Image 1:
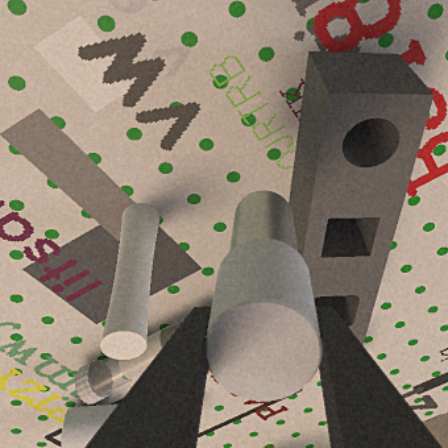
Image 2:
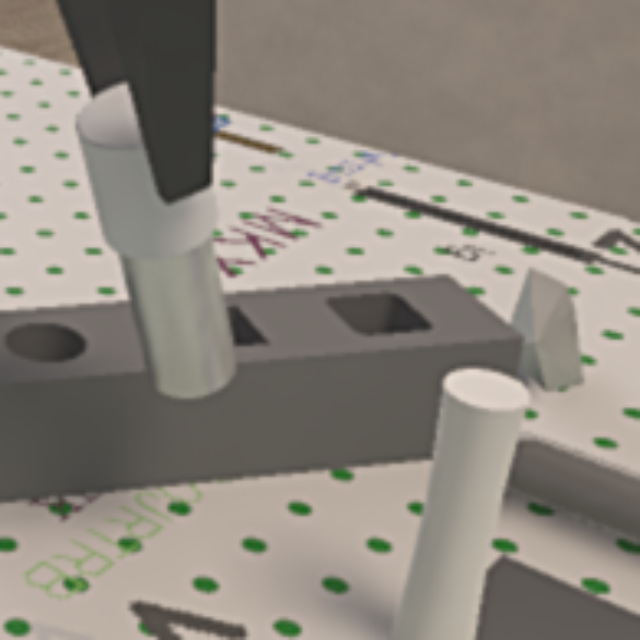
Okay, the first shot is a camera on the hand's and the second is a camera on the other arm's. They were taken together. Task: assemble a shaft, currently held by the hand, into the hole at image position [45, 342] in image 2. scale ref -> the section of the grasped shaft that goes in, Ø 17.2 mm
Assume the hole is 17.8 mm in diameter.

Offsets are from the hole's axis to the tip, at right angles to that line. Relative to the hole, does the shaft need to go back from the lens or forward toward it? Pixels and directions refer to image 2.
Back from the lens, 23.2 mm.

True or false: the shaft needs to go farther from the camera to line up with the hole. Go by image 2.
True

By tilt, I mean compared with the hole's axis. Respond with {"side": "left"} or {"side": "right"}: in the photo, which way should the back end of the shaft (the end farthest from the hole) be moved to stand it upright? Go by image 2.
{"side": "right"}

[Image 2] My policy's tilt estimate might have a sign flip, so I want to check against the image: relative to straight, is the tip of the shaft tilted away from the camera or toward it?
The tip is tilted away from the camera.

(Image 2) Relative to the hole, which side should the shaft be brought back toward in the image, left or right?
Left

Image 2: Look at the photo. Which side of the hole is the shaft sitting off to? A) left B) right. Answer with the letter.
B
